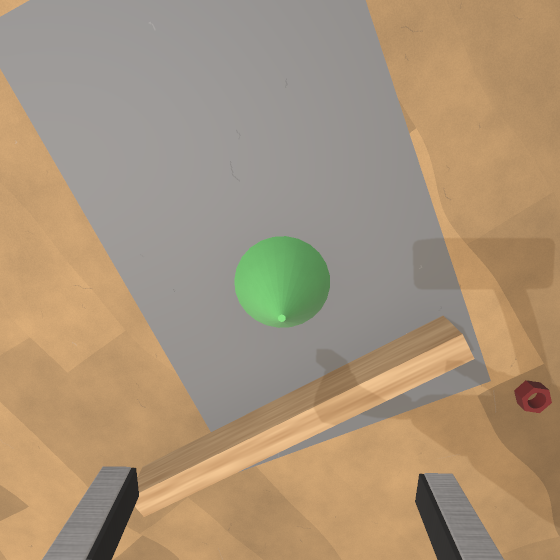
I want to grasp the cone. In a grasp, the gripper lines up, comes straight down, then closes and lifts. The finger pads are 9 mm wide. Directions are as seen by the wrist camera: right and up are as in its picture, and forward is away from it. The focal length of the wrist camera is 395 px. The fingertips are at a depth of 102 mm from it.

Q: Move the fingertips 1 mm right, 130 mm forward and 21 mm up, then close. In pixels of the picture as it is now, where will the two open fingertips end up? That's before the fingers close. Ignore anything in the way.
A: (218, 332) and (341, 334)

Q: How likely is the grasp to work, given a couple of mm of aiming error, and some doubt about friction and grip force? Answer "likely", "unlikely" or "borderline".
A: unlikely

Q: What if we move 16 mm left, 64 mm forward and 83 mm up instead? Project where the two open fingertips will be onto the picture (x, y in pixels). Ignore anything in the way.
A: (155, 205) and (326, 208)

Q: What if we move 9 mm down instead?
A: (138, 516) and (416, 521)
